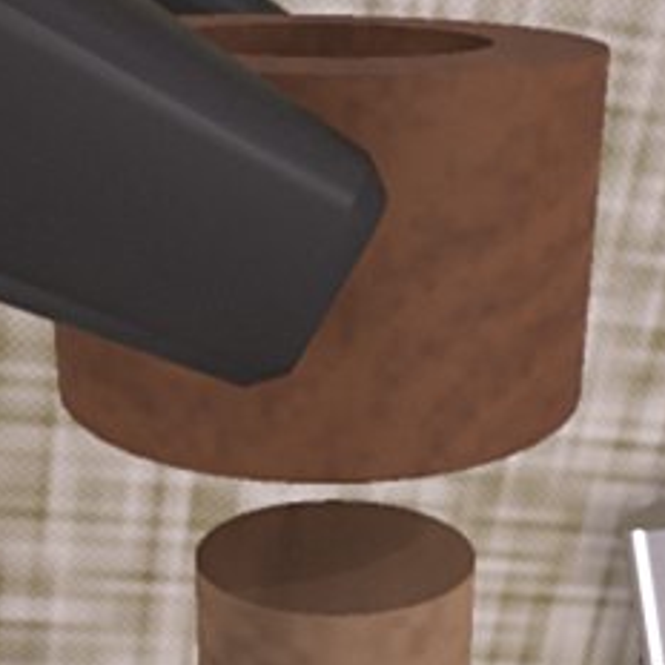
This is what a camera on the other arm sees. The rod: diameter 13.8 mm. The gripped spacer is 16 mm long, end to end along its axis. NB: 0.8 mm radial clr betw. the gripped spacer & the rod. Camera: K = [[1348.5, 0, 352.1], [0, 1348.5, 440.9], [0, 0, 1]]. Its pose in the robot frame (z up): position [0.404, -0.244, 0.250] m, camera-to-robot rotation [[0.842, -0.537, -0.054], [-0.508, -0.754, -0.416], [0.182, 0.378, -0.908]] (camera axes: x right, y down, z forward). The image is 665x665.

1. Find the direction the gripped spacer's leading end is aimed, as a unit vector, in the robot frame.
[-0.53, -0.85, 0.00]
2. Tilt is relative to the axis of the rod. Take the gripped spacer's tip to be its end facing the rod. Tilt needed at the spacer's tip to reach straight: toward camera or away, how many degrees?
Toward, 3°
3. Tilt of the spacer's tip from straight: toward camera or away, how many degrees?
Away, 3°
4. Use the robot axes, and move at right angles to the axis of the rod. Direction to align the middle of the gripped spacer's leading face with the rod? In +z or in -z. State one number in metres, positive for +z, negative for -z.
0.0035
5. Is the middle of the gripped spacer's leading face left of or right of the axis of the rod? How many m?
left, 0.0008 m
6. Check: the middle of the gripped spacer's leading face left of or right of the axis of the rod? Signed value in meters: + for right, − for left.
-0.0008
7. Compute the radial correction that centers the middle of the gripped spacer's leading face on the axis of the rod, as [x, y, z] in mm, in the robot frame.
[0.3, 0.0, 3.5]
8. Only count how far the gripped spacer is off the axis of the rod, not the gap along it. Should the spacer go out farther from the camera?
No
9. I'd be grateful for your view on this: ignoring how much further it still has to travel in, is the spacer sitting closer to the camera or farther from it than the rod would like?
farther
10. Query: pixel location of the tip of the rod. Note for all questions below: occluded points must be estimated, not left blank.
(335, 551)
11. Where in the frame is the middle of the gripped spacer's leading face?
(320, 382)
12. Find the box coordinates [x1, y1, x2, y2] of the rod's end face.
[194, 499, 475, 615]
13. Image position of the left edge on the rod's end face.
(195, 551)
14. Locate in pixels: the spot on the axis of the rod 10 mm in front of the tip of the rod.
(337, 355)
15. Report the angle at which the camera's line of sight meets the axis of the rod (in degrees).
66°
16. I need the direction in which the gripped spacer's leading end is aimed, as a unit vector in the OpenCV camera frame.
[-0.02, 0.93, 0.38]
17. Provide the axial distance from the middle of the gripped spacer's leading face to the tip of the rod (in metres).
0.0076 m
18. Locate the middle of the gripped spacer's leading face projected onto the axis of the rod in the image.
(336, 403)
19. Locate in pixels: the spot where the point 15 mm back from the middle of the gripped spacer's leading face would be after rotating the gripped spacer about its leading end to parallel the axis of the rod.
(322, 70)
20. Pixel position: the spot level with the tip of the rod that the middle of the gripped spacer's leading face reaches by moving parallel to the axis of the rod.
(320, 524)
